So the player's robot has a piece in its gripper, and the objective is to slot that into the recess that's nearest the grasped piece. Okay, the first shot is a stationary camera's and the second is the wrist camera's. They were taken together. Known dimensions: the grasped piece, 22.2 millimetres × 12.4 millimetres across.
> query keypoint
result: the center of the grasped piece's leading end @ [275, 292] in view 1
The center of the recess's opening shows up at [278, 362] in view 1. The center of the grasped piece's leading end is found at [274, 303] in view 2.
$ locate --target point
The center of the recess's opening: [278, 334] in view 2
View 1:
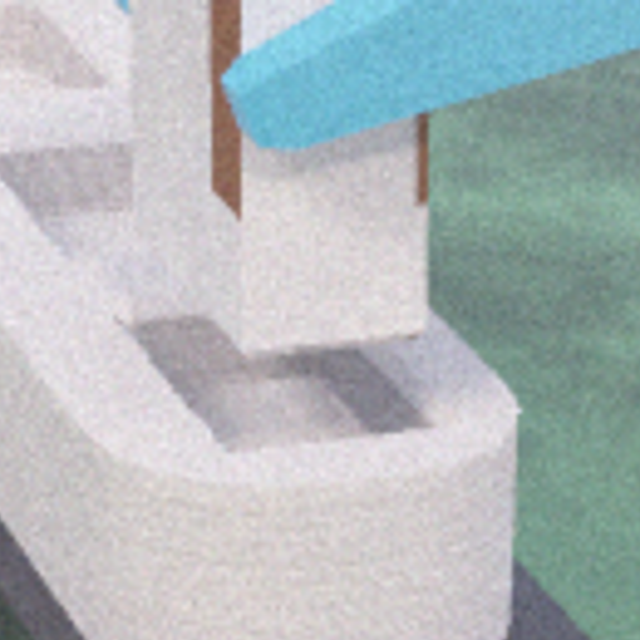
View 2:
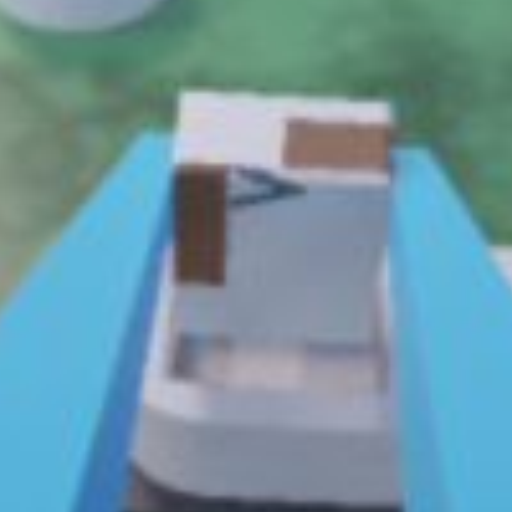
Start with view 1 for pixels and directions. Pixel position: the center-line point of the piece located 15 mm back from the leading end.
[276, 68]
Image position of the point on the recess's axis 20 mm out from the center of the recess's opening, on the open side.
[279, 68]
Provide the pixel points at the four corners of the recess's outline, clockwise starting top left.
[120, 307], [317, 287], [443, 420], [235, 444]
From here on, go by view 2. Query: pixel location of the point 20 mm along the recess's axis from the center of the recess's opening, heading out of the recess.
[286, 217]
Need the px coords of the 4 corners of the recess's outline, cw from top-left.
[181, 283], [381, 294], [382, 387], [170, 375]
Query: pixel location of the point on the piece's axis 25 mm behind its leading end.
[284, 145]
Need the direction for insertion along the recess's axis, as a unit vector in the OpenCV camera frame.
[-0.03, 0.83, 0.55]
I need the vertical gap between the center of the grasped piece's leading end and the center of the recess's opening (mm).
5.2 mm
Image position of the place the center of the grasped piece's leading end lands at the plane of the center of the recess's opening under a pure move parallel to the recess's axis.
[272, 331]
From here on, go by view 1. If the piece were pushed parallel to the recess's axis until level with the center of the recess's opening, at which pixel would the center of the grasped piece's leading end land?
[275, 367]
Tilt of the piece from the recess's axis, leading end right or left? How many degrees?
Right, 0.1 degrees
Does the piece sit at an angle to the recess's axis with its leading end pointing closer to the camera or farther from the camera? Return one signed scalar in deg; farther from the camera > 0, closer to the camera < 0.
-0.3
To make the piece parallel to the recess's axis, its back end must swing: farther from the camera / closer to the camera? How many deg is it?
Closer, 0.3 degrees
